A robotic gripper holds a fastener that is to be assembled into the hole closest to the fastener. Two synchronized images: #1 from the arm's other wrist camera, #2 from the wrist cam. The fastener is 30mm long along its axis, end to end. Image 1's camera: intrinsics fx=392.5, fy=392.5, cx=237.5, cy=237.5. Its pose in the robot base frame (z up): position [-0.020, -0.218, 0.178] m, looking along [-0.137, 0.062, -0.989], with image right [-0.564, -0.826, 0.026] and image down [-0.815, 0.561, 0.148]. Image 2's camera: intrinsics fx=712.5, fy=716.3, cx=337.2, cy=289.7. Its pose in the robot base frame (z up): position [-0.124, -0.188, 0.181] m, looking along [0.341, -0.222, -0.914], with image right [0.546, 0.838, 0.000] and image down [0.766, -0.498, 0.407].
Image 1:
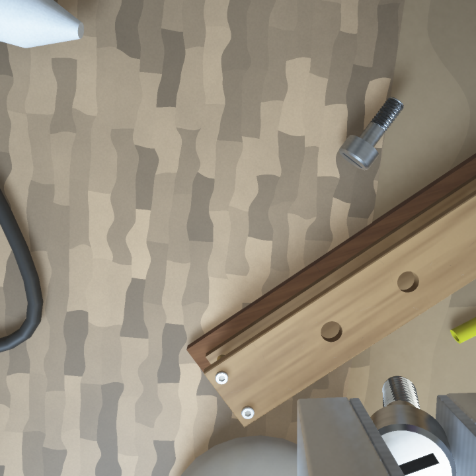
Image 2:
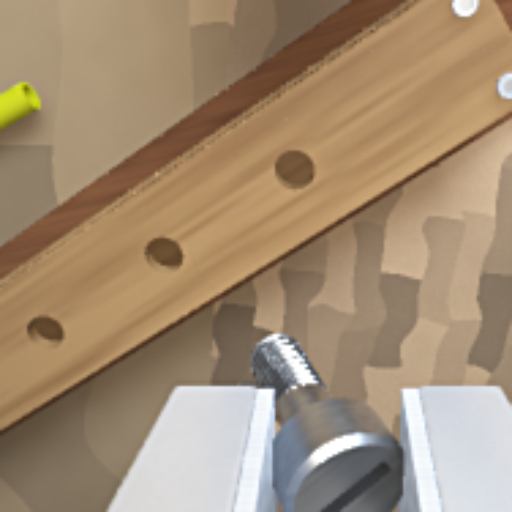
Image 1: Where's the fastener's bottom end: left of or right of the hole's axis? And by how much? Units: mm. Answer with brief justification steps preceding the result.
Tip at (399, 390), hole at (331, 331)
Gap along the axis ≈ 64.8 mm
Pushed straight in, it lands at (330, 306)
Its miss has a component of 1.7 px left
Scale that way ≈ 2.41 px/mm
Offset = 1.7 / 2.41 = 0.7 mm
Answer: left, 0.7 mm
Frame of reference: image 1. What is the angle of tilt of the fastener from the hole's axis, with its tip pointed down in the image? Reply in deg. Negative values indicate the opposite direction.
3
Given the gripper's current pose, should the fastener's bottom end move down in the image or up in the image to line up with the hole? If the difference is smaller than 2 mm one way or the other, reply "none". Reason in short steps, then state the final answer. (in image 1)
Tip at (399, 390), hole at (331, 331)
Gap along the axis ≈ 64.8 mm
Pushed straight in, it lands at (330, 306)
Its miss has a component of 25.5 px up in the image
Scale that way ≈ 2.33 px/mm
Offset = 25.5 / 2.33 = 10.9 mm
Answer: down
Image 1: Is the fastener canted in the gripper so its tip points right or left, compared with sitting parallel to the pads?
right
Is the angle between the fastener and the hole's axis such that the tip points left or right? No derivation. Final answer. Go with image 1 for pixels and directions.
right
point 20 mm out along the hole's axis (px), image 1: (345, 352)
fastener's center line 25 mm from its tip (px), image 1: (406, 451)
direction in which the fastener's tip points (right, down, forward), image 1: [0.33, -0.09, 0.94]
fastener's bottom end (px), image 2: (275, 356)
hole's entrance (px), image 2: (294, 170)
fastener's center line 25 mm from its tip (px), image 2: (335, 466)
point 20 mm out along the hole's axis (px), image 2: (289, 195)
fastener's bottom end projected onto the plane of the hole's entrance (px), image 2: (297, 217)
